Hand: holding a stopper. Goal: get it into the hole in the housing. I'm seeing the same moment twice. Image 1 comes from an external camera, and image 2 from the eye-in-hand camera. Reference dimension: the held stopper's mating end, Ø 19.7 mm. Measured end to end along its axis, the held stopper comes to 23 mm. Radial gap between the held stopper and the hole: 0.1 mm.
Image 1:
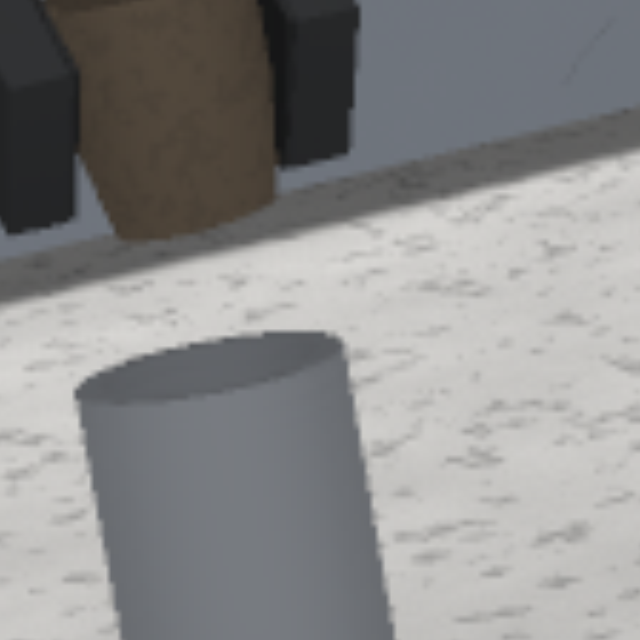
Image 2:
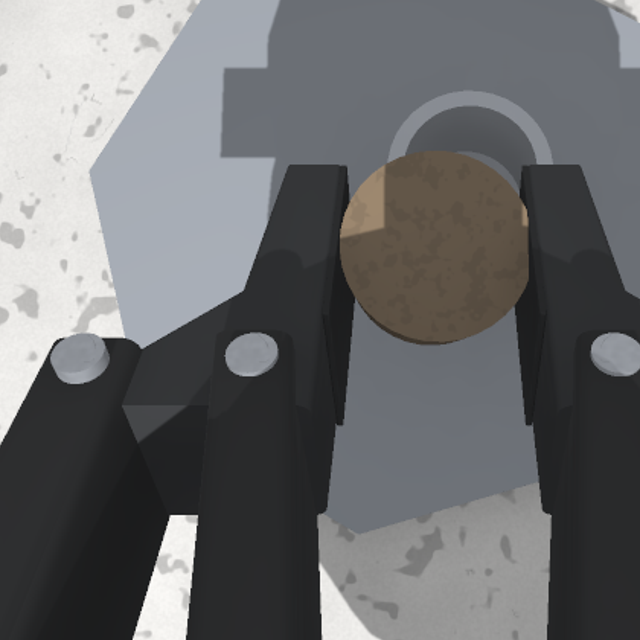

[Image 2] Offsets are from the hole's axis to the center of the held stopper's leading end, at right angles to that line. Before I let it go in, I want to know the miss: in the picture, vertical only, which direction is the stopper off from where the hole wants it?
Down
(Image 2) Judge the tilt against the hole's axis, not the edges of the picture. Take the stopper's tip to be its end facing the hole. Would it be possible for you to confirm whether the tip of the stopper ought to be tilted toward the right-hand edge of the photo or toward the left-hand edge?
It ought to be tilted toward the right-hand edge.
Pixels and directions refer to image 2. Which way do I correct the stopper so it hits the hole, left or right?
right
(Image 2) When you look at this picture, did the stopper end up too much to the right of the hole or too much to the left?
left
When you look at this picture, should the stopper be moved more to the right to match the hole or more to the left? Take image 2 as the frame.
right
